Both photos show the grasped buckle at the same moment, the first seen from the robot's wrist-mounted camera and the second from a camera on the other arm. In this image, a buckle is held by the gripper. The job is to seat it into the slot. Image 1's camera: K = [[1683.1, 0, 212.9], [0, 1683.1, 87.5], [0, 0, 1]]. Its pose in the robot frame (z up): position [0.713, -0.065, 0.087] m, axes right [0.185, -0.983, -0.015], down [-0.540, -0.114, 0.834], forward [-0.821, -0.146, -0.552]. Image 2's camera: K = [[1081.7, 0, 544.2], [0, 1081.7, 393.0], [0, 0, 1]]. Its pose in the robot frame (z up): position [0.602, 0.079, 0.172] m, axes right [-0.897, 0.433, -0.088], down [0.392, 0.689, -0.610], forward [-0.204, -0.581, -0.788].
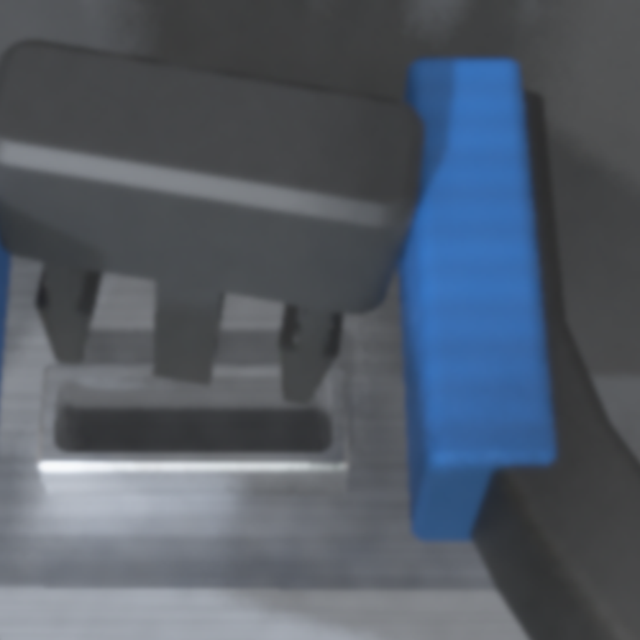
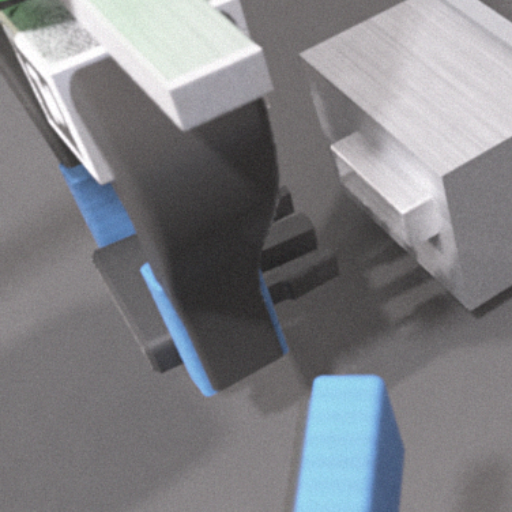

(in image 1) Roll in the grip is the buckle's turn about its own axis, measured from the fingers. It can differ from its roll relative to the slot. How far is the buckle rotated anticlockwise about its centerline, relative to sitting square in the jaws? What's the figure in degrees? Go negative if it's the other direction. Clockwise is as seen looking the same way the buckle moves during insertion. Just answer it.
-8.8
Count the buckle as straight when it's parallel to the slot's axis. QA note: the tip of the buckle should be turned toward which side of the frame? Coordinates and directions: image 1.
Right
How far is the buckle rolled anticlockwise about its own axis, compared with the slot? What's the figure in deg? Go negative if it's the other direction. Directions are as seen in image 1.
-8.7
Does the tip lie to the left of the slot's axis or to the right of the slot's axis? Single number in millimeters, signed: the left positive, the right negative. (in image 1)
0
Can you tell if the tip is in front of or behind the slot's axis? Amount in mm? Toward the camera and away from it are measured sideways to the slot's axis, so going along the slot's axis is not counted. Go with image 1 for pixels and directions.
0 mm
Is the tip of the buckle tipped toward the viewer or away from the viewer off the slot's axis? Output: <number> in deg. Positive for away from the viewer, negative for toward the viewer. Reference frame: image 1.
4.1
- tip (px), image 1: (187, 348)
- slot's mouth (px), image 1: (193, 414)
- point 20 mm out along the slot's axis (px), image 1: (183, 315)
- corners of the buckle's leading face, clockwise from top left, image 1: (68, 292), (320, 335), (310, 406), (52, 361)
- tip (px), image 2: (312, 229)
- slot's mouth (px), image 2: (369, 196)
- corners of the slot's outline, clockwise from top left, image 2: (333, 153), (400, 214), (407, 241), (342, 180)
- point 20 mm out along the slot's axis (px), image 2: (283, 245)
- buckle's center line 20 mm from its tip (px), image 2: (217, 271)
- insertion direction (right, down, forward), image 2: [0.78, -0.53, 0.32]
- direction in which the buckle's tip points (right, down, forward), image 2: [0.83, -0.45, 0.34]
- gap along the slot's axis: 13 mm
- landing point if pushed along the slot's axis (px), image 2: (369, 197)
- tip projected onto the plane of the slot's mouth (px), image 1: (194, 412)
